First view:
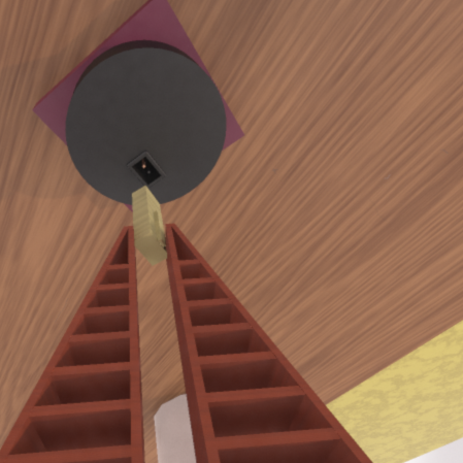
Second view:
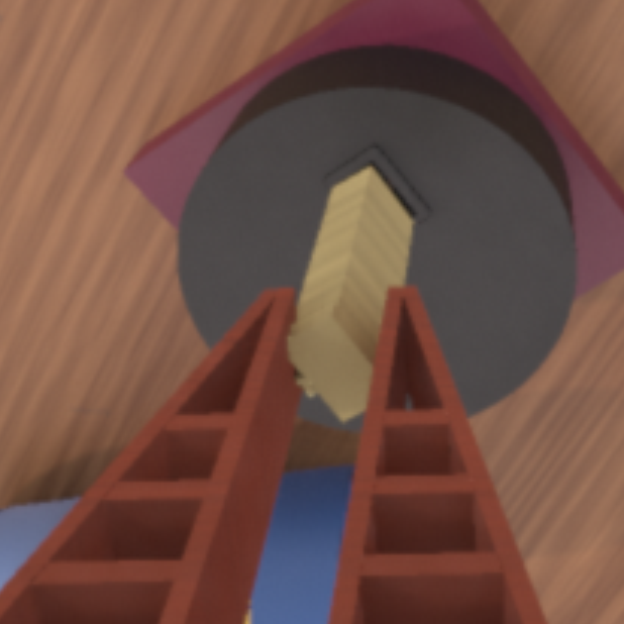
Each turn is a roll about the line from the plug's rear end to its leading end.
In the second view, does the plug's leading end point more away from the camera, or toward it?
away
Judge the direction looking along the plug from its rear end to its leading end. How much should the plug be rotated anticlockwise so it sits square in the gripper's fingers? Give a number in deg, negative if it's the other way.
-31
